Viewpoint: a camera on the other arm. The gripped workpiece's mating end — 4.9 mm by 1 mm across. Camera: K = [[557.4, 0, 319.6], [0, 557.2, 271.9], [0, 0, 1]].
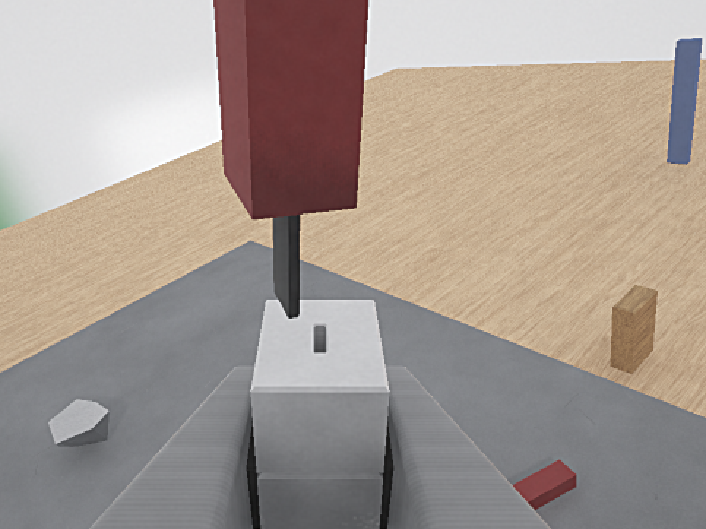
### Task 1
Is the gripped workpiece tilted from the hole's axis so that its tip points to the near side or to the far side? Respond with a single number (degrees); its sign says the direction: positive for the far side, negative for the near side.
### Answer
1

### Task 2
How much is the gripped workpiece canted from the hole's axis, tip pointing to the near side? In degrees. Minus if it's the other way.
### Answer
-1

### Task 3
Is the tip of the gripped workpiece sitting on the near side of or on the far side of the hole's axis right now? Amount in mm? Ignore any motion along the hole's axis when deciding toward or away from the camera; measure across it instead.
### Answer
Near side, 9.9 mm

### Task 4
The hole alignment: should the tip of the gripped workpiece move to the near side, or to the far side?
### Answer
Far side

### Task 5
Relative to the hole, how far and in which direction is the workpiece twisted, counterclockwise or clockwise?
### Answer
It's twisted 20° counterclockwise.

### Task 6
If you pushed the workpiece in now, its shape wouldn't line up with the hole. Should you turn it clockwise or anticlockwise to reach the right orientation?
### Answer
Turn it clockwise.

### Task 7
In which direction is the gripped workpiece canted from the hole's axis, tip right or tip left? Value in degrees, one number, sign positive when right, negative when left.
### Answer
-1

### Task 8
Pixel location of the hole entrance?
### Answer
x=320, y=337

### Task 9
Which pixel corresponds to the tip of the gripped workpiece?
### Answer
x=286, y=304

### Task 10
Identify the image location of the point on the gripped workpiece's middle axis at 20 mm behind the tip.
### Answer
x=284, y=66

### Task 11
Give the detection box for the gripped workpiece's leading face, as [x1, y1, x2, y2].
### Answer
[273, 289, 299, 319]

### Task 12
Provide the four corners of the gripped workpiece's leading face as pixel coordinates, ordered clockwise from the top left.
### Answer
x=273, y=291, x=283, y=289, x=299, y=317, x=288, y=319

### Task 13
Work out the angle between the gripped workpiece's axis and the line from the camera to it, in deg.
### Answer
58°

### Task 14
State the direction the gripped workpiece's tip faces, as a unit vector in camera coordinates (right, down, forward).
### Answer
[-0.02, 0.88, 0.48]

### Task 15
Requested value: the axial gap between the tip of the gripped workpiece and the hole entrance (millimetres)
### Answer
10.5 mm

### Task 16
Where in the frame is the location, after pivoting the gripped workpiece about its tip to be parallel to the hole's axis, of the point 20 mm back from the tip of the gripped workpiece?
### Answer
x=278, y=65

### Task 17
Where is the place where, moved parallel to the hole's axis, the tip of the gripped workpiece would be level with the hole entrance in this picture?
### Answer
x=289, y=396

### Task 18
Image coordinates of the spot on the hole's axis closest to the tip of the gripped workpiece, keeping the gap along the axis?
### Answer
x=320, y=254
